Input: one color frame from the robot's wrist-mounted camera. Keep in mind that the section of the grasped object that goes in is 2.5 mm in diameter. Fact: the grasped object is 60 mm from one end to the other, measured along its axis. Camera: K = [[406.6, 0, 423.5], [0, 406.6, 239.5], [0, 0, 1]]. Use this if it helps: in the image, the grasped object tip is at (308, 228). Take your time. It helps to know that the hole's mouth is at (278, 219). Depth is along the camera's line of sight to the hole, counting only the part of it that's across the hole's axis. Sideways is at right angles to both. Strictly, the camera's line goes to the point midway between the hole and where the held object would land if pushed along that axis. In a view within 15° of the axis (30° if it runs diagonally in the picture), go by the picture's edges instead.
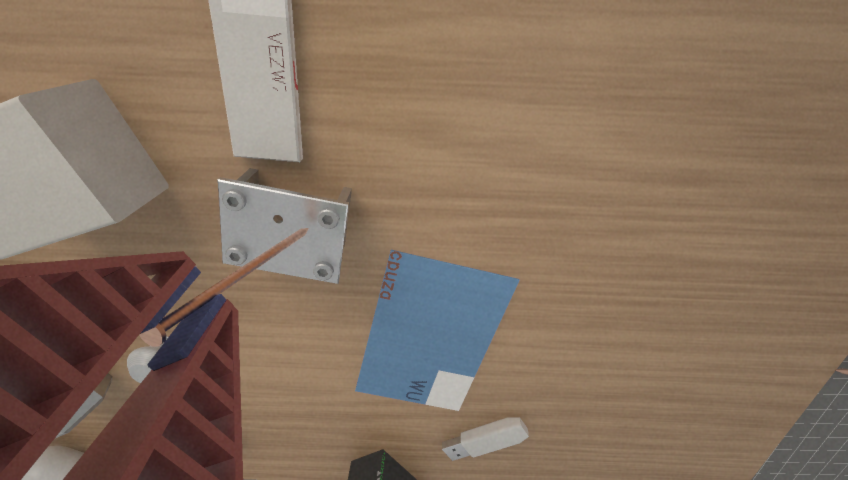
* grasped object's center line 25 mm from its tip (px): (261, 259)
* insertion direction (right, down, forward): [0.02, -0.51, 0.86]
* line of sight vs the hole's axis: 34 degrees
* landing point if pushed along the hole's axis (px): (309, 225)
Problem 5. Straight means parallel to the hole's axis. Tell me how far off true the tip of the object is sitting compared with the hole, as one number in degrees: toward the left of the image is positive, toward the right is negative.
-15°
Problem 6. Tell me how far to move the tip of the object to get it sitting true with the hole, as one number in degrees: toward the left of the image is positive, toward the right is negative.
15°
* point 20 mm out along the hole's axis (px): (254, 251)
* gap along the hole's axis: 1.9 mm
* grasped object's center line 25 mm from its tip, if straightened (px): (283, 272)
